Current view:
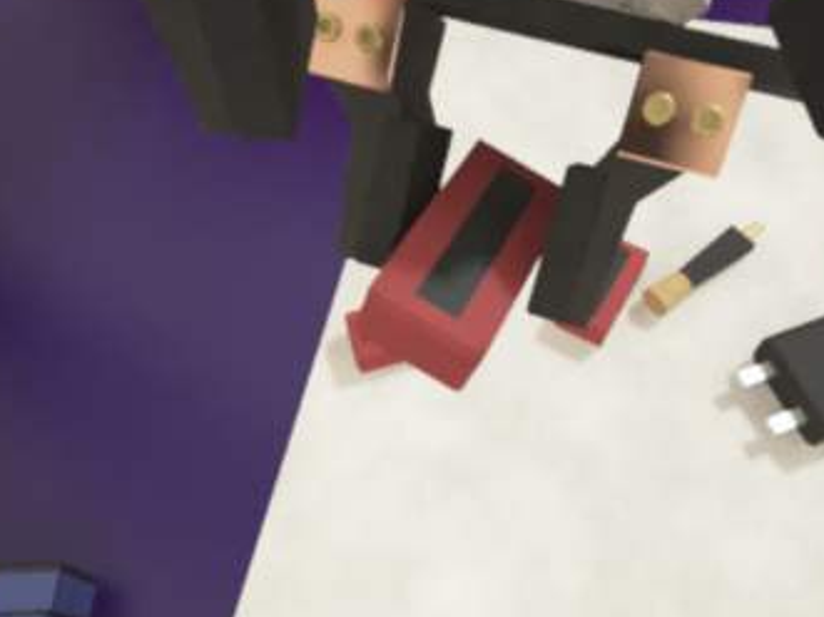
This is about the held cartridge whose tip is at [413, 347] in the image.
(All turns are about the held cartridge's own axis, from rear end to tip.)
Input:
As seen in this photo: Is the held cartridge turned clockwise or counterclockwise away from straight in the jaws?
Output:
clockwise

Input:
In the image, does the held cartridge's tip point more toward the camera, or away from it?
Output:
toward

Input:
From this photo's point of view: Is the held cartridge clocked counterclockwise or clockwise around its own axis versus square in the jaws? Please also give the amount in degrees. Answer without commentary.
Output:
clockwise, 15°
